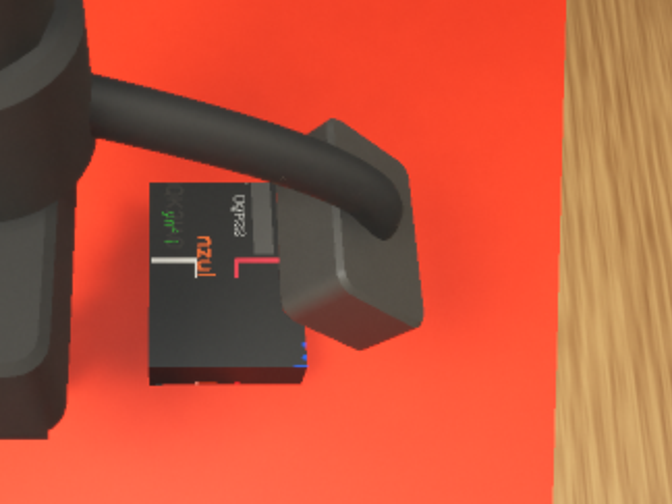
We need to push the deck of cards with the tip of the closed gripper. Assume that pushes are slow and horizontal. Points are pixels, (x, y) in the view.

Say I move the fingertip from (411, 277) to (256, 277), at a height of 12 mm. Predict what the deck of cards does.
It slides along with almost no turn.
